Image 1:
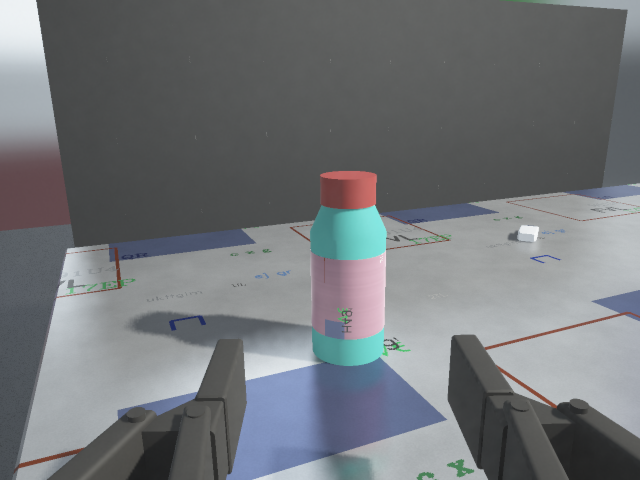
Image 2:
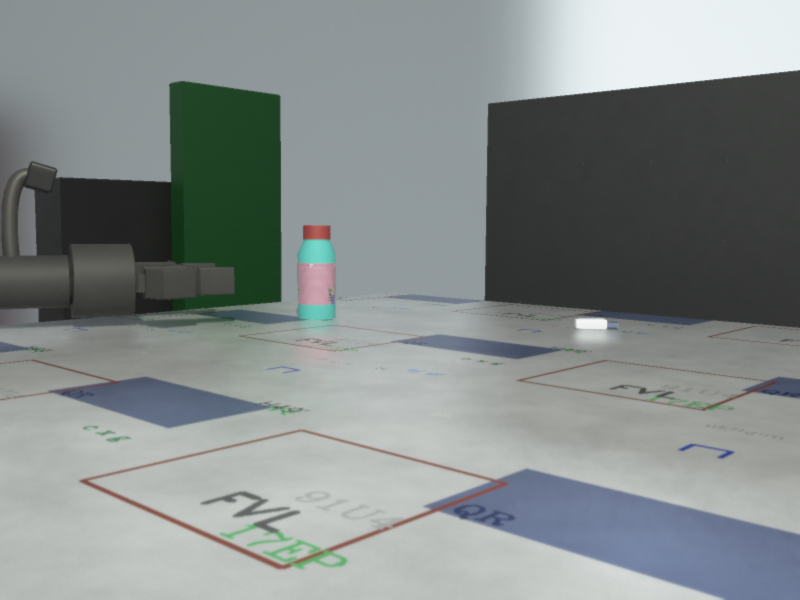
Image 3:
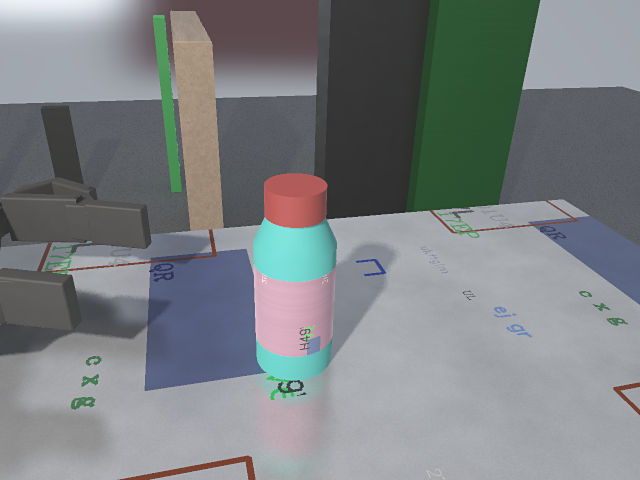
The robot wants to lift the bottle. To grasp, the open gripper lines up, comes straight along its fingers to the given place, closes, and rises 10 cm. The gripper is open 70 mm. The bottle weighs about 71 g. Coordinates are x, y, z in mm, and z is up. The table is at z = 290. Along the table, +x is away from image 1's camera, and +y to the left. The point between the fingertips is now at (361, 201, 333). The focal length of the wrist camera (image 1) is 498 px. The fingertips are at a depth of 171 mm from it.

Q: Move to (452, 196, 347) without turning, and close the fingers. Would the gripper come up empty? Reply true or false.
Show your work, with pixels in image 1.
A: Open fingertips: (278, 253) and (415, 251)
Their height above the table: 57 mm
Way in: clear.
The fingers overlap it by 14 mm from their tips.
Width at the pads: 36 mm
Once gripped, the pads press on it about 15° from head-on.
Weight: about 71 g
Center of mass: (347, 274)
The pads can hold that.
Answer: false

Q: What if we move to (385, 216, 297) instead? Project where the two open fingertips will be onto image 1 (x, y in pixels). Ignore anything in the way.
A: (221, 420) and (392, 416)

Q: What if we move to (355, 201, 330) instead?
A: (242, 389) and (453, 385)
